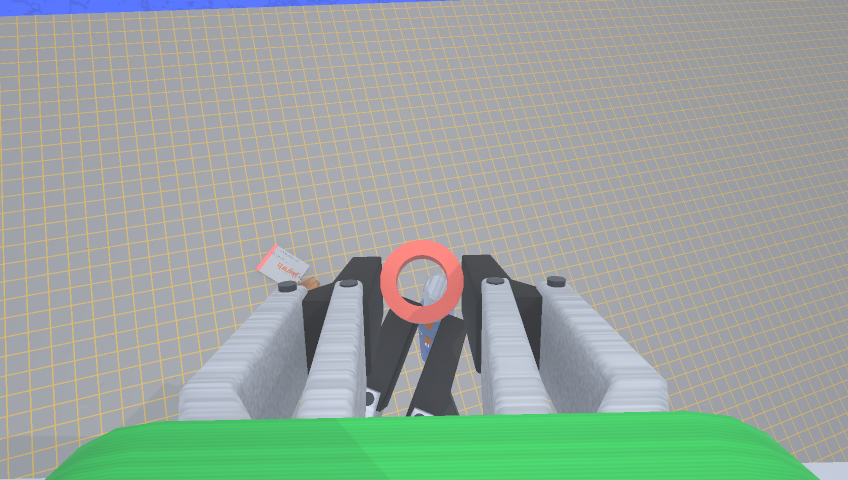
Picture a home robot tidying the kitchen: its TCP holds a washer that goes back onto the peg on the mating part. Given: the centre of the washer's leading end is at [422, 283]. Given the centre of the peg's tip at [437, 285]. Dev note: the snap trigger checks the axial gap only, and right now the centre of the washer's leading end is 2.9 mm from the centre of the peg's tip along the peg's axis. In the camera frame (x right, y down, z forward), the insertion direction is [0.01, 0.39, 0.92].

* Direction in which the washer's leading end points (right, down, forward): [0.01, 0.25, 0.97]
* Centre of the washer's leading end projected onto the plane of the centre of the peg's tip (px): [422, 285]
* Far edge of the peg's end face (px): [437, 275]
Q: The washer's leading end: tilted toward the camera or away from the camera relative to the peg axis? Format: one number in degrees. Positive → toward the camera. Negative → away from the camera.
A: -8.5
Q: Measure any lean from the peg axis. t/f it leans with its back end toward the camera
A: true
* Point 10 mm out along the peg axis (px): [437, 275]
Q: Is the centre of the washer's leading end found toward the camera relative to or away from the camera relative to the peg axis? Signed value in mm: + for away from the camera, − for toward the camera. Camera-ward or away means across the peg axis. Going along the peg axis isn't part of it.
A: 0
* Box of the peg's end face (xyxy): [426, 275, 447, 295]
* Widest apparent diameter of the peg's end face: 21 px
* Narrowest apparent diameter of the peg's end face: 20 px
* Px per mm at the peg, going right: 3.0
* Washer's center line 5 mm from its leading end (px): [421, 280]
